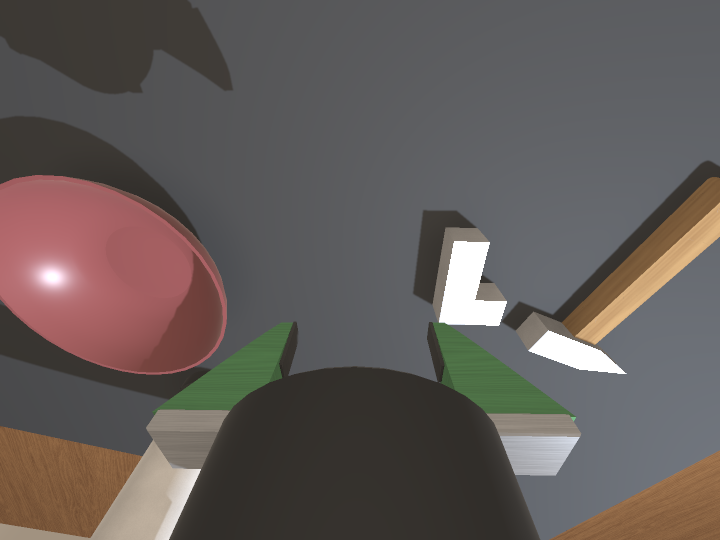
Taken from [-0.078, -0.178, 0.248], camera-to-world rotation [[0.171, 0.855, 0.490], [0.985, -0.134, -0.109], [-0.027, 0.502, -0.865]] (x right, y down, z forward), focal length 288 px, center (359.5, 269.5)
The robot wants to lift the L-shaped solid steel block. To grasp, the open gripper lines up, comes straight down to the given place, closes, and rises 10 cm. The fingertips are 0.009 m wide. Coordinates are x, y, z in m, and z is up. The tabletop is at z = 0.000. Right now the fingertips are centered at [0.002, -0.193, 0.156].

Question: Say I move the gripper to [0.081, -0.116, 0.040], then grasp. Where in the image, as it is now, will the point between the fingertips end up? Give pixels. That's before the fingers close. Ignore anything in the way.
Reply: [466, 297]

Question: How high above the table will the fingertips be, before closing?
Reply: 0.040 m

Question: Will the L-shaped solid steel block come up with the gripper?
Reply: No.

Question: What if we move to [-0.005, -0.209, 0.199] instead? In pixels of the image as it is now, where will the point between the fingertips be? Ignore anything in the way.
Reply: [299, 420]

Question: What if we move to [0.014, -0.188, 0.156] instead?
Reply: [379, 348]
